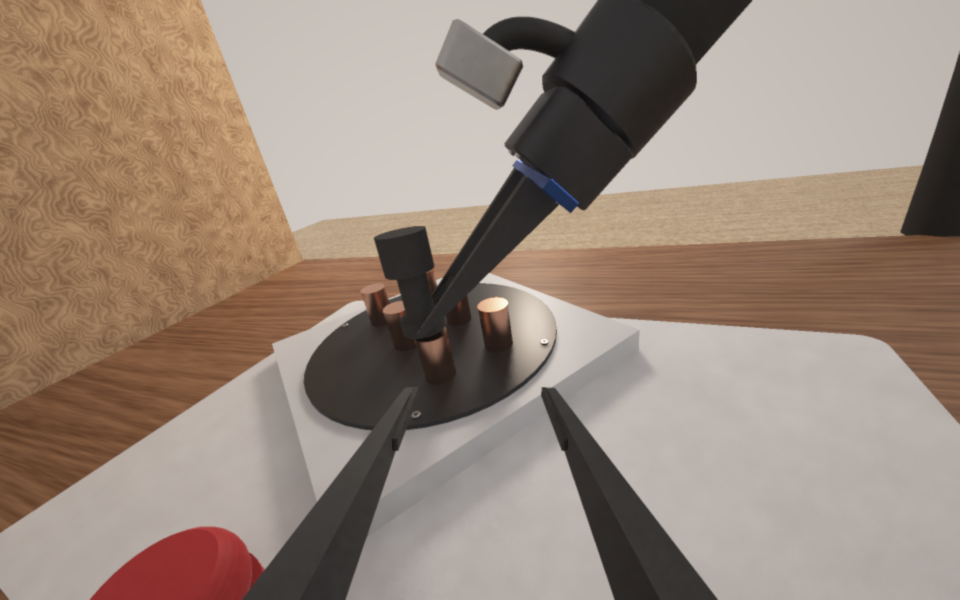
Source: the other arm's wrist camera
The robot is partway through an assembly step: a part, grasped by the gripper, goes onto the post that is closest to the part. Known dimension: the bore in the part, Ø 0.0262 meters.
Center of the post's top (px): (430, 333)
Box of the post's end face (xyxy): [413, 324, 446, 342]
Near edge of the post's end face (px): (432, 341)
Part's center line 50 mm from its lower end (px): (407, 263)
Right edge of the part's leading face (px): (445, 323)
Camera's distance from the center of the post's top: 26.5 cm
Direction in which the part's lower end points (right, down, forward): [0.17, 0.92, 0.36]
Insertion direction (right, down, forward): [0.16, 0.89, 0.43]
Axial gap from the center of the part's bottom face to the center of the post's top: 4 mm
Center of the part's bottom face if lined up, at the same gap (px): (429, 328)
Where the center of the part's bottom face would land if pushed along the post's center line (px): (425, 333)

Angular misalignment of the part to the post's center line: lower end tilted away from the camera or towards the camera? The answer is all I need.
Towards
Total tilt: 4°
